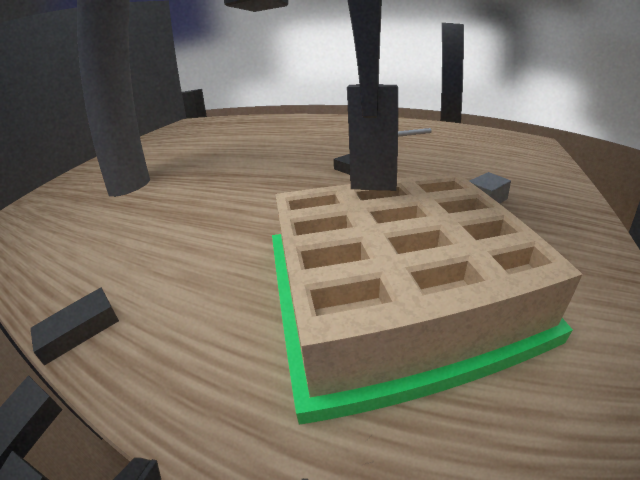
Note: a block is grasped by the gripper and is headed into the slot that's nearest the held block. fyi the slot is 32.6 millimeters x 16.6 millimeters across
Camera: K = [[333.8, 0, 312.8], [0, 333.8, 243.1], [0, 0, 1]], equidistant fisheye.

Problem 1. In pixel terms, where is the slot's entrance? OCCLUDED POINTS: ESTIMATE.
(381, 191)
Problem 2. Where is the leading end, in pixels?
(373, 186)
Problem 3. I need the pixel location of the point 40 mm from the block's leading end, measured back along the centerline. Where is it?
(373, 127)
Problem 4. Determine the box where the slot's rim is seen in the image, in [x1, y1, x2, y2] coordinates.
[355, 184, 408, 199]
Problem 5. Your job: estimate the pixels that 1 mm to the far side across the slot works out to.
0.6
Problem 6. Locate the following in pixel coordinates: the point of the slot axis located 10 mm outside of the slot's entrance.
(382, 177)
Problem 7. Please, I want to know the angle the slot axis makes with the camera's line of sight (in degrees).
66 degrees
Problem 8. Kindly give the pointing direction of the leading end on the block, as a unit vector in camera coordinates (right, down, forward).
[0.07, 0.84, 0.54]
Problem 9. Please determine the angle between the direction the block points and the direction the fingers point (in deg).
0 degrees
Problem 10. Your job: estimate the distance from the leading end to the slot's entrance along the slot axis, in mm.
6.6 mm
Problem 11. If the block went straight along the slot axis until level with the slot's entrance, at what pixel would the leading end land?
(373, 195)
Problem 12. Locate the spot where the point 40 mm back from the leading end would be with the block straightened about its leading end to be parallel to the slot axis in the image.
(373, 127)
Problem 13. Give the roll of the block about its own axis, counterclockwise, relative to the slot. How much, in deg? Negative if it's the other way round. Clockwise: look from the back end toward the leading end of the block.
-21
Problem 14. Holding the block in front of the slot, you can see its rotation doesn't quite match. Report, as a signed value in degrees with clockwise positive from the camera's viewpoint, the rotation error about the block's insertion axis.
+21 degrees
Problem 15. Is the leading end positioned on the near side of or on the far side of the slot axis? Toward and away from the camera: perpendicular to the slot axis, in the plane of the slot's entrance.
Near side
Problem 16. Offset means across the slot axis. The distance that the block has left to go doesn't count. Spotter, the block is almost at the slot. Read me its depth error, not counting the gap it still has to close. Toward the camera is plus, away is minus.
+6.8 mm
